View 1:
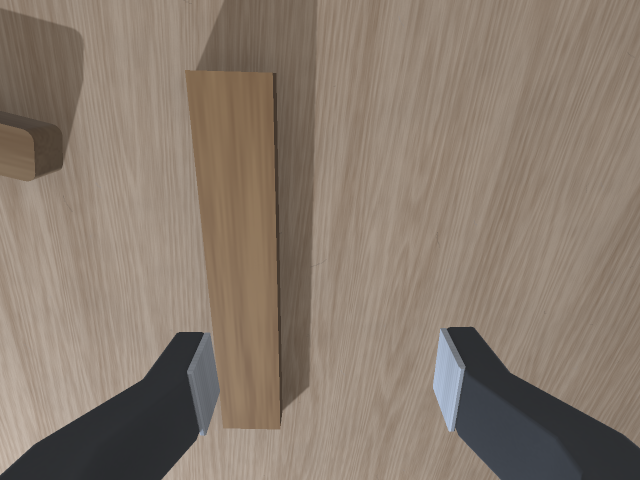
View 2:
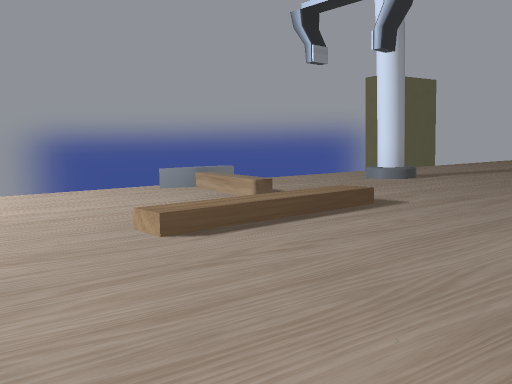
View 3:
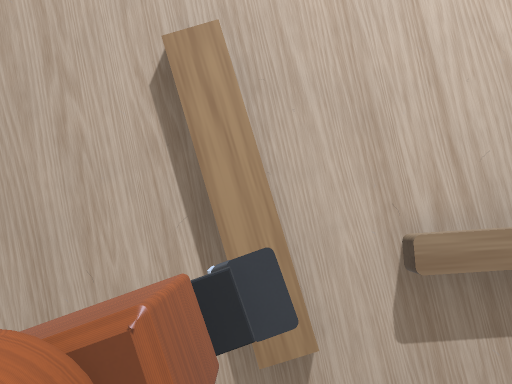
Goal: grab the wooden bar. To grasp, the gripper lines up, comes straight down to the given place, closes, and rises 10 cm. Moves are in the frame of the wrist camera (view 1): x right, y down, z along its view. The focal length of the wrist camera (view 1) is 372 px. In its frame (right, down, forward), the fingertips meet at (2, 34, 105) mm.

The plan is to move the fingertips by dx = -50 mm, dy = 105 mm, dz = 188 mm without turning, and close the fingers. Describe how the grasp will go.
It's held firmly, and lifts cleanly.
